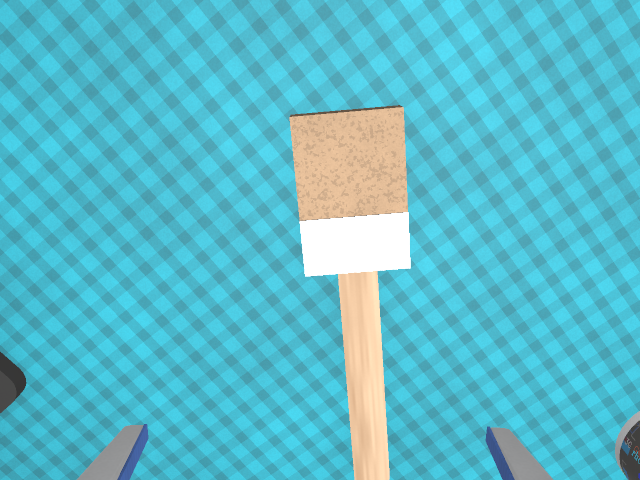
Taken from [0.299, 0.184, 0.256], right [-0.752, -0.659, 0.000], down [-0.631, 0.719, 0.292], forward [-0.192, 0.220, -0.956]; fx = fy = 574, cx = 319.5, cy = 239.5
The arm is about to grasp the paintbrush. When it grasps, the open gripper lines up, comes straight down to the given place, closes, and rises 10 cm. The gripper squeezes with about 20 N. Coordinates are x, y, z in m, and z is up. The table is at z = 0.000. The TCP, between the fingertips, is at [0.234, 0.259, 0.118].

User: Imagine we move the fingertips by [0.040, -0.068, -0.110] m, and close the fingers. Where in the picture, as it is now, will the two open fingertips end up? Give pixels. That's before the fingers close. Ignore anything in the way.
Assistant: [241, 116] and [464, 118]

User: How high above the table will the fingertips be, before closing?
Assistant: 0.008 m

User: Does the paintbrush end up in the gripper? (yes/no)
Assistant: yes
